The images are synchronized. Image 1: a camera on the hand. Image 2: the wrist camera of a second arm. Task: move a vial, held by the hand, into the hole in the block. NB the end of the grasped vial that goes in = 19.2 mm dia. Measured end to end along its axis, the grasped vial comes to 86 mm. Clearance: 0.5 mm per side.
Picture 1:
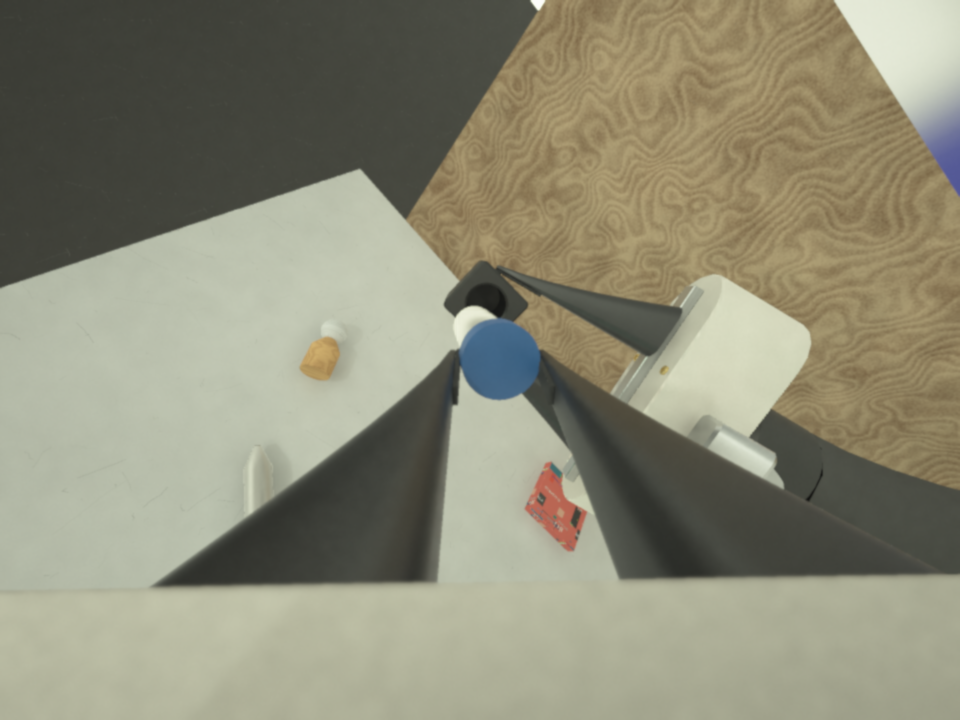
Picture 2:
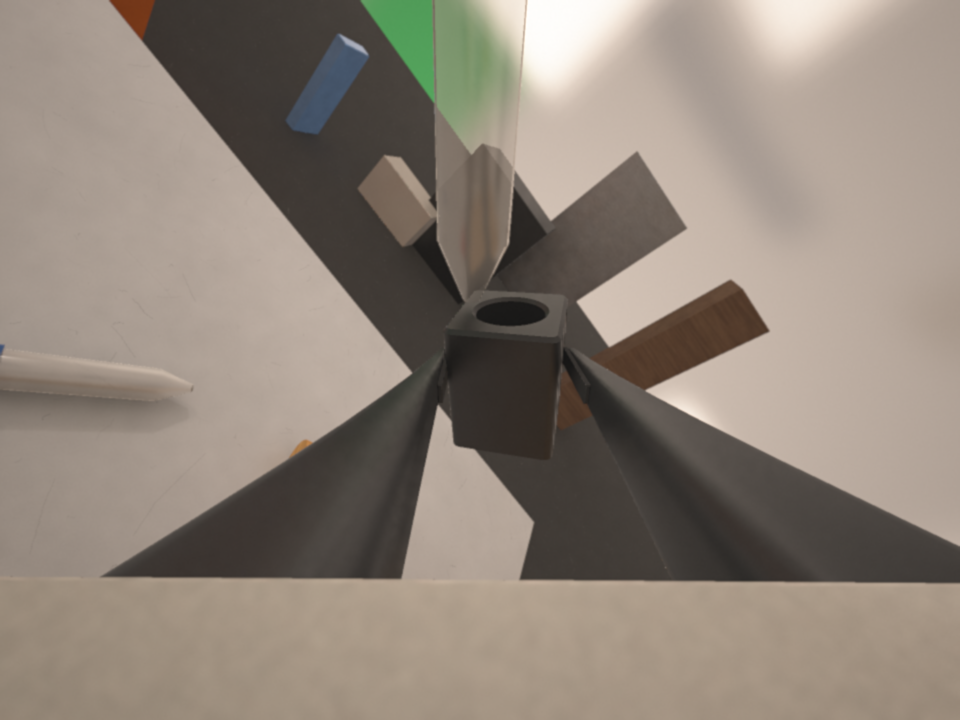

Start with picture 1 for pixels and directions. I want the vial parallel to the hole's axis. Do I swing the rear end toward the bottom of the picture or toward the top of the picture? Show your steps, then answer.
Tip at [470, 322]
50 mm back along its center line: [484, 339]
If it were straight, that would be at [472, 344]
The difference has a component of 4.0 px toward the top of the picture
At about 2.58 px/mm, that's 4.0 / 2.58 = 1.6 mm
Its rear end leans asin(1.6 / 50) = 2° that way, so its tip points toward the bottom of the picture
Answer: down
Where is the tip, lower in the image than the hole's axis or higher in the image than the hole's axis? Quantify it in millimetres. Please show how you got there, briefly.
Tip at [470, 322], hole at [486, 304]
Gap along the axis ≈ 2.5 mm
Pushed straight in, it lands at [470, 321]
Its miss has a component of 16.2 px toward the bottom of the picture
Scale that way ≈ 1.95 px/mm
Offset = 16.2 / 1.95 = 8.3 mm
Answer: 8.3 mm lower
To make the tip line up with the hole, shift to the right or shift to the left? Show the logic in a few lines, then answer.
Tip at [470, 322], hole at [486, 304]
Gap along the axis ≈ 2.5 mm
Pushed straight in, it lands at [470, 321]
Its miss has a component of 16.2 px to the left
Scale that way ≈ 1.96 px/mm
Offset = 16.2 / 1.96 = 8.3 mm
Answer: right
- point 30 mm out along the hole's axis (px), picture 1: [490, 313]
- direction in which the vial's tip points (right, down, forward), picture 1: [-0.13, -0.23, 0.96]
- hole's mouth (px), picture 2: [510, 310]
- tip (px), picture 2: [471, 299]
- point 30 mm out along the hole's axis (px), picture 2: [511, 199]
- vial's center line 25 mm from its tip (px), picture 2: [474, 210]
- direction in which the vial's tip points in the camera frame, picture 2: [-0.04, 0.83, 0.55]
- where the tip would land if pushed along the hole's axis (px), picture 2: [472, 307]
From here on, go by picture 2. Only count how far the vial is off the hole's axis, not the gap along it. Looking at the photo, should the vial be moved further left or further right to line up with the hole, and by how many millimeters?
Further right, 11.4 mm
